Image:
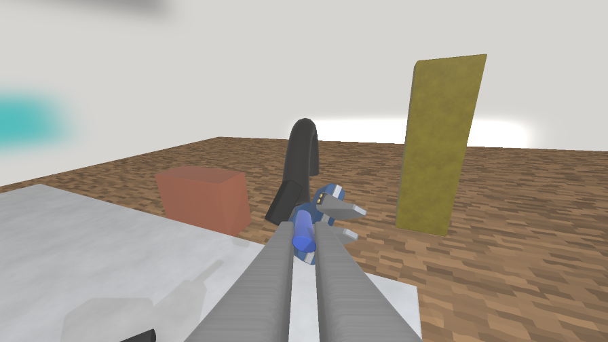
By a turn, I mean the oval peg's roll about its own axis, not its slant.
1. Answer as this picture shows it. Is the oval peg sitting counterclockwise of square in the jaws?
no
